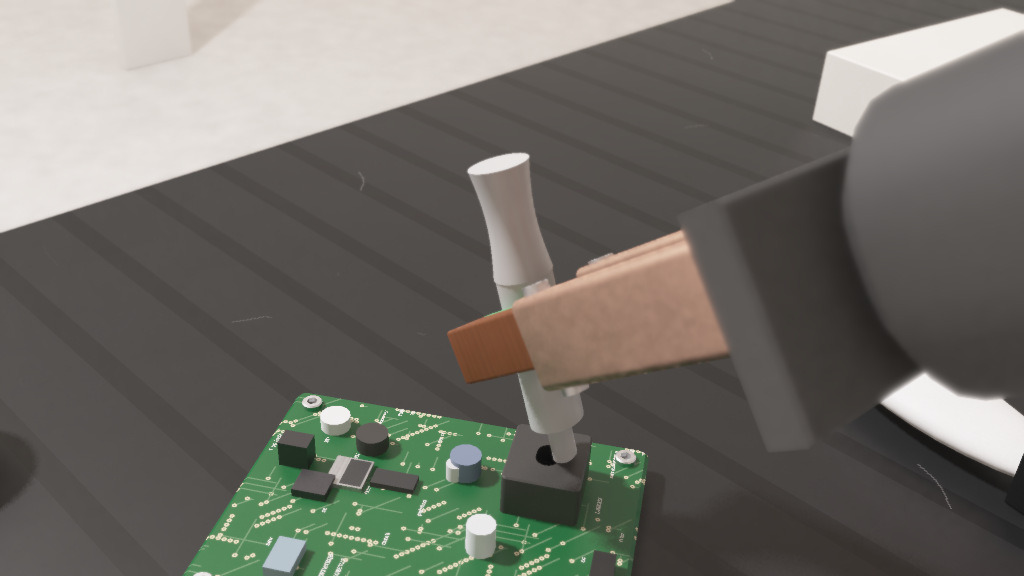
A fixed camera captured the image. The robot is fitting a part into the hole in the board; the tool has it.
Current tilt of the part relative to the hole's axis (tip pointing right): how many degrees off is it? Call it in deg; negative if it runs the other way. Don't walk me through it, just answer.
16
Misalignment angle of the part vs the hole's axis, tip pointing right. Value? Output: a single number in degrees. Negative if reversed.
16
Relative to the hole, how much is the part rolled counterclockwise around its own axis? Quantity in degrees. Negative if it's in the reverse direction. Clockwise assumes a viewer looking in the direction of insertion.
-21
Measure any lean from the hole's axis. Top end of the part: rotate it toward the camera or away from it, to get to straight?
Toward
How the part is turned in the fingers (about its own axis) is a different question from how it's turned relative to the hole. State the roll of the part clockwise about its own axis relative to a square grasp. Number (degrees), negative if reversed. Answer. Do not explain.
-17
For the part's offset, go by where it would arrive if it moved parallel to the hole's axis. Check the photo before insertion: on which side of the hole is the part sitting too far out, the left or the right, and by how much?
The right, 4 mm
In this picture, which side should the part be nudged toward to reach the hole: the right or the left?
It should be nudged toward the left.
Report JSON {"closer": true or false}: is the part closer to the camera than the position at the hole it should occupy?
{"closer": true}
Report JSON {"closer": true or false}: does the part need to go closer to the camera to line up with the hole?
{"closer": false}
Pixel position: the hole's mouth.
[548, 455]
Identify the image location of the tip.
[565, 456]
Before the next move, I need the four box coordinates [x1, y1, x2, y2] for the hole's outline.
[535, 445, 560, 465]
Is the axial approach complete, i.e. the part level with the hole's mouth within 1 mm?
Yes
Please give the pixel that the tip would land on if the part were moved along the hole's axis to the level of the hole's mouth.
[565, 459]
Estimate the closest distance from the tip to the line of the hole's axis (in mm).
4 mm
